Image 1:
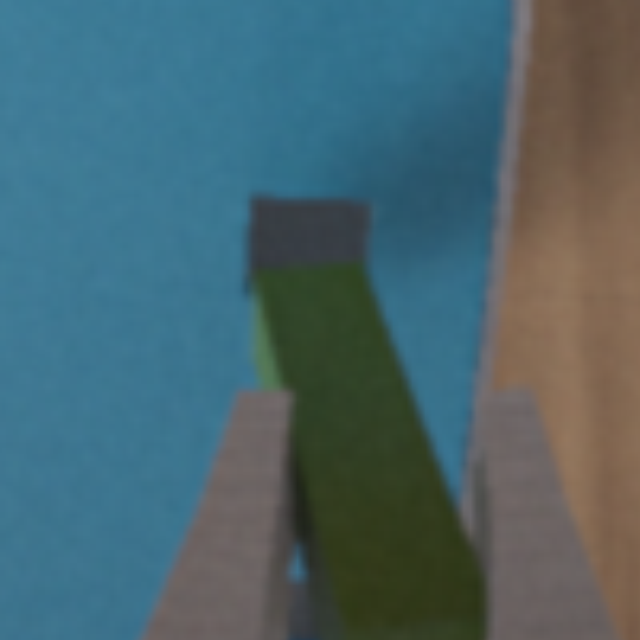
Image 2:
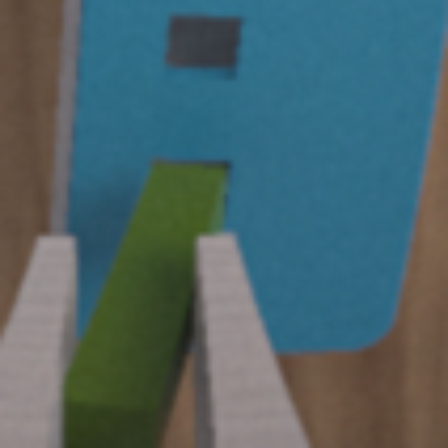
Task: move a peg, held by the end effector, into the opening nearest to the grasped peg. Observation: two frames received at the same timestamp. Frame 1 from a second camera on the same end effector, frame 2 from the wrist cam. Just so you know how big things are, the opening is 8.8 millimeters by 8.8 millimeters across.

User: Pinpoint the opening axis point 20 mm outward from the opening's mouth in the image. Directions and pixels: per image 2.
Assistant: [188, 295]
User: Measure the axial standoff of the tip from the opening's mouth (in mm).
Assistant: 5 mm
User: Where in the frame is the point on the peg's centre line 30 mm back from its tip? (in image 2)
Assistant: [130, 365]
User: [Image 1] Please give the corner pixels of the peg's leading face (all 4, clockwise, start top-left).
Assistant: [251, 269], [363, 260], [362, 349], [253, 358]
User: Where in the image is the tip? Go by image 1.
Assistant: [308, 310]
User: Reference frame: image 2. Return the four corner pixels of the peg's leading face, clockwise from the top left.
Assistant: [152, 162], [226, 167], [223, 225], [151, 220]
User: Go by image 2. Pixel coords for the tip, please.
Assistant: [188, 194]
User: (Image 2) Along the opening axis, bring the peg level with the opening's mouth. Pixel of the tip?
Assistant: [188, 173]
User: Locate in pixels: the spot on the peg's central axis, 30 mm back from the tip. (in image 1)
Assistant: [385, 566]
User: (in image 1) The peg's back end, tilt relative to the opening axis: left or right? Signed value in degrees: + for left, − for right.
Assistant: -9
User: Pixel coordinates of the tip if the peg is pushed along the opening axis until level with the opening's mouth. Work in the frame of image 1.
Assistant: [309, 279]
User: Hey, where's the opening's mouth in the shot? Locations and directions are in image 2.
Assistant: [188, 193]
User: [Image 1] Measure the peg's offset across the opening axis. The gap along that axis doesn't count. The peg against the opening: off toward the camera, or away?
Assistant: away
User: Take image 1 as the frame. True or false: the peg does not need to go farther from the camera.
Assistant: True
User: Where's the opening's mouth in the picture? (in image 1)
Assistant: [308, 249]
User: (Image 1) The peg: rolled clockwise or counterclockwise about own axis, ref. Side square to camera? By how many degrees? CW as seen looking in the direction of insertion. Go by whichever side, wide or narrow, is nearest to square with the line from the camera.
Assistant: clockwise, 13 degrees
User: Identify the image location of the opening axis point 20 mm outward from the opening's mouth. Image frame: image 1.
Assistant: [303, 399]
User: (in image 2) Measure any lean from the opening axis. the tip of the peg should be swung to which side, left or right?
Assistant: left
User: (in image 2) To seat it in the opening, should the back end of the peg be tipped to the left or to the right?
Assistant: right
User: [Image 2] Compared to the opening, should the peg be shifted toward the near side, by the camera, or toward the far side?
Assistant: Toward the far side, 3 mm.
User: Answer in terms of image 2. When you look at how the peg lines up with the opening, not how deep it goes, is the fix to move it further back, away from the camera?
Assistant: Yes
